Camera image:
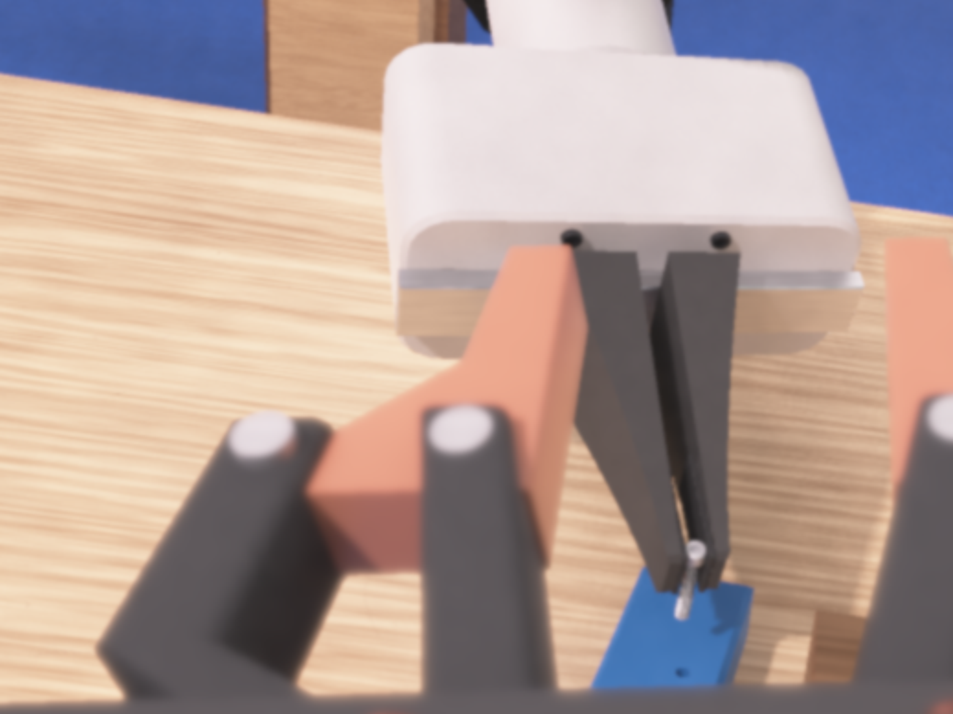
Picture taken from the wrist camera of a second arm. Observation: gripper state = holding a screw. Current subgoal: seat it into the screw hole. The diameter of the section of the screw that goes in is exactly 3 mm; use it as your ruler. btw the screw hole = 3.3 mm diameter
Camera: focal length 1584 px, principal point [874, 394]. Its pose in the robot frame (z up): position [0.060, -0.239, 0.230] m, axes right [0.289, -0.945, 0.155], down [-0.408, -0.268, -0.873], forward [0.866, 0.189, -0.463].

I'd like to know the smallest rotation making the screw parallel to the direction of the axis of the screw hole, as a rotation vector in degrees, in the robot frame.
[-7, 12, 0]

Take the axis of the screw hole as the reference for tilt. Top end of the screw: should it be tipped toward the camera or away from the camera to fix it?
away

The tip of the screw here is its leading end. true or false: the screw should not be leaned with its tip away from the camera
true

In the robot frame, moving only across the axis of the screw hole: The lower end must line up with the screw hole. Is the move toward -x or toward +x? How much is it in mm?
-x, 3.3 mm

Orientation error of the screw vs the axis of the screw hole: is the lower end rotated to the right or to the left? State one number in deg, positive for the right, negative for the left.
-3

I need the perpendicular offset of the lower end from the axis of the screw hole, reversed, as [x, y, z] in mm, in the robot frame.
[-3.3, -2.9, 0.0]

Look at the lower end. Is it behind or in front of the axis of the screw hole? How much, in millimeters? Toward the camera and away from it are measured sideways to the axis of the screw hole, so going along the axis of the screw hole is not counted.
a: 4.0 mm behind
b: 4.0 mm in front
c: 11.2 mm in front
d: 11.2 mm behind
a

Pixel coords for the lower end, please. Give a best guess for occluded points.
[682, 614]

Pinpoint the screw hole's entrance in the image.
[682, 672]

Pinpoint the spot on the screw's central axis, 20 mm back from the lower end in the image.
[694, 551]

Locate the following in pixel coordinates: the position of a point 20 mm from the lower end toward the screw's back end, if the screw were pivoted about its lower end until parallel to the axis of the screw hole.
[691, 536]

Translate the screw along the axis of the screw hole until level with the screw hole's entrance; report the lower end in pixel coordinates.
[676, 660]
